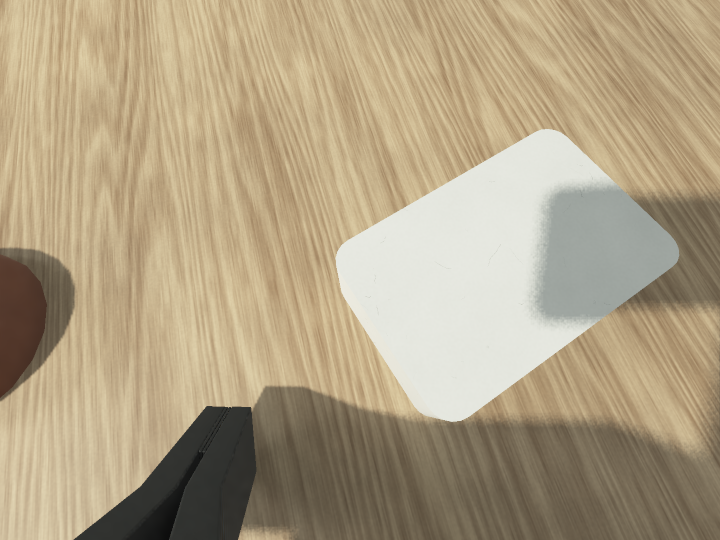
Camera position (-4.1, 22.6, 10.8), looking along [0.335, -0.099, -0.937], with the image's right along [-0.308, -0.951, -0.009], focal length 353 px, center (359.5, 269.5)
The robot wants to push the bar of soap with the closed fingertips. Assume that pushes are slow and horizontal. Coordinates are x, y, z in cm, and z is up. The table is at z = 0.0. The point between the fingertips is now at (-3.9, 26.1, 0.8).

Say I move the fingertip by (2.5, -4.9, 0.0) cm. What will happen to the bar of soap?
It slides, and turns clockwise by about 10° (seen from above).

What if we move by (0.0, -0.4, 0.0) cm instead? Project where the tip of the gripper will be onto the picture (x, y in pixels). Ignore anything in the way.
(247, 434)

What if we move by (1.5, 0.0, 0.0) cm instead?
(221, 381)

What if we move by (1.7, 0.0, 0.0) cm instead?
(220, 375)
